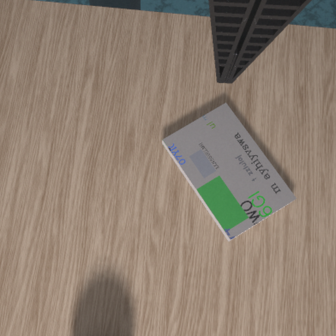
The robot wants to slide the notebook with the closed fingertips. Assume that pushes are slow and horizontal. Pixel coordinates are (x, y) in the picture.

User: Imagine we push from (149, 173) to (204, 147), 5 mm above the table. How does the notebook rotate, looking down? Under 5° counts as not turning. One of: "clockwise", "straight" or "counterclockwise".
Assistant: clockwise
